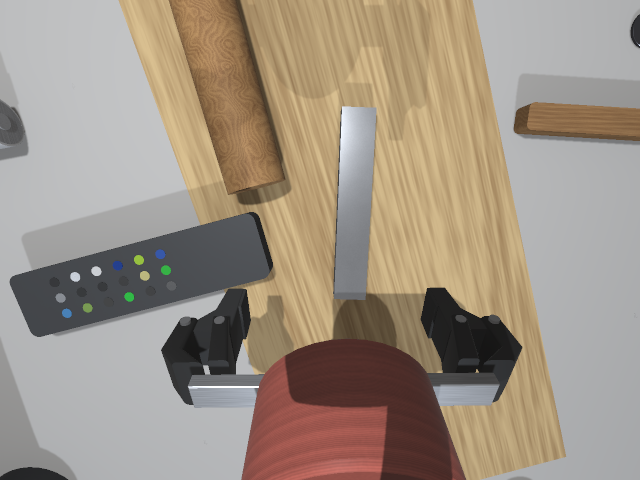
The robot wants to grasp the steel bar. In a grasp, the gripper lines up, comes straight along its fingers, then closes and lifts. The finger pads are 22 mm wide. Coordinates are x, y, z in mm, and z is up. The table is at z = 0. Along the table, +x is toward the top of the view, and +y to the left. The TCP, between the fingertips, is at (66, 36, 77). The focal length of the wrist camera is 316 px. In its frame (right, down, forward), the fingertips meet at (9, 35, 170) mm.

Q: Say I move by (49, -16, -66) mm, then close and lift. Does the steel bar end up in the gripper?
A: Yes

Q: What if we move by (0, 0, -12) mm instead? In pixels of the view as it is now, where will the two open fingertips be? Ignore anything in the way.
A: (253, 297) and (416, 296)

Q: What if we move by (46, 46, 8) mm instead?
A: (146, 220) and (339, 219)

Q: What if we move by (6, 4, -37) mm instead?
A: (254, 275) and (399, 274)

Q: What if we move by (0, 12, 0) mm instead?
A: (225, 304) and (400, 304)

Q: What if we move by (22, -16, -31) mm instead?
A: (284, 253) and (434, 252)

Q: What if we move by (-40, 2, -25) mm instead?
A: (256, 351) and (404, 350)

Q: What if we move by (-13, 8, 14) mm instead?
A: (228, 339) and (415, 338)
